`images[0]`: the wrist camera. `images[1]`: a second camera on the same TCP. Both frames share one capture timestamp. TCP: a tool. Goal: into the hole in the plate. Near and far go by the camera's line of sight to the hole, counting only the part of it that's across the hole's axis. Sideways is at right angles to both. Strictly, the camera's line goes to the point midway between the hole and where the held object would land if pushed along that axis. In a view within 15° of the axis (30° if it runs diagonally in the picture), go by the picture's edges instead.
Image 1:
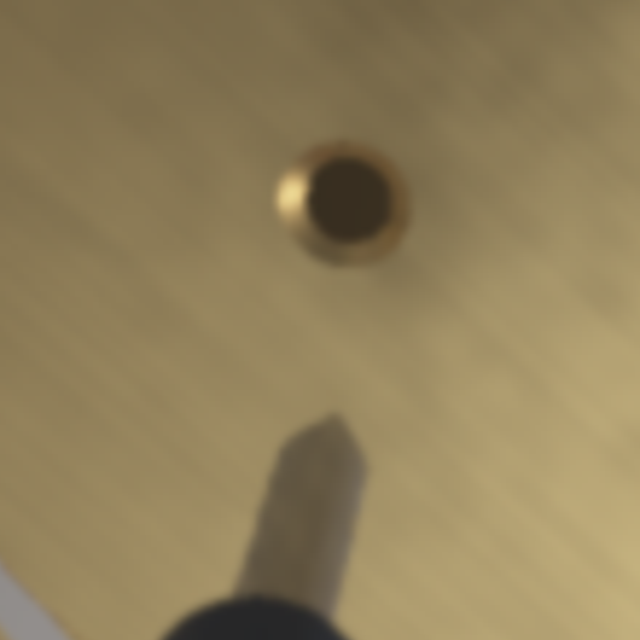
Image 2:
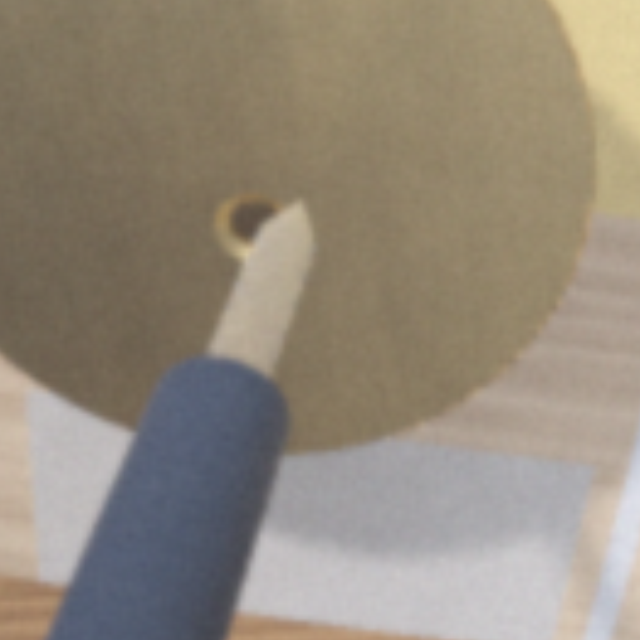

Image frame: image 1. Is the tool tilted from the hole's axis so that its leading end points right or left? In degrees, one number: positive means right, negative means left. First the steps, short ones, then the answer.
Leading end at (336, 418)
20 mm back along its center line: (296, 560)
If it were straight, that would be at (275, 551)
The difference has a component of 23.3 px right
At about 19.35 px/mm, that's 23.3 / 19.35 = 1.2 mm
Its rear end leans asin(1.2 / 20) = 3° that way, so its leading end points left
Answer: -3

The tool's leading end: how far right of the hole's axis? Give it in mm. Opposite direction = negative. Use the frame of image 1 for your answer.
+5.4

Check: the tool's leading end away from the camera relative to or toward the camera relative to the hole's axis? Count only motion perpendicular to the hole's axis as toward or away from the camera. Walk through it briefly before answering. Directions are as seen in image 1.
Image 1: leading end at (336, 418), hole at (345, 205)
Image 2: leading end at (300, 205), hole at (253, 228)
Let g be the gap along the axis, d the offset away from image 1's camera, and s the offset to the right in image 1
s ≈ 5.4 mm
In image 1 it looks 11.3 mm out along the axis: 0.31 g + 0.95 d - 0.05 s = 11.3
In image 2 it looks -3.5 mm out along the axis: 0.53 g - 0.55 d - 0.64 s = -3.5
Solving: g = 9.4 mm, d = 9.1 mm
Answer: Away
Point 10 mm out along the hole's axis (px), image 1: (319, 250)
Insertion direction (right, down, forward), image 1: [0.01, -0.34, 0.94]
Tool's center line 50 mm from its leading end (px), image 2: (173, 543)
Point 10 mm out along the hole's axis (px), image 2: (236, 281)
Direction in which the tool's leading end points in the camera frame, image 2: [0.11, -0.52, 0.85]
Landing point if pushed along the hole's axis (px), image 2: (313, 158)
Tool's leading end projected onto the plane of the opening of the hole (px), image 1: (359, 366)
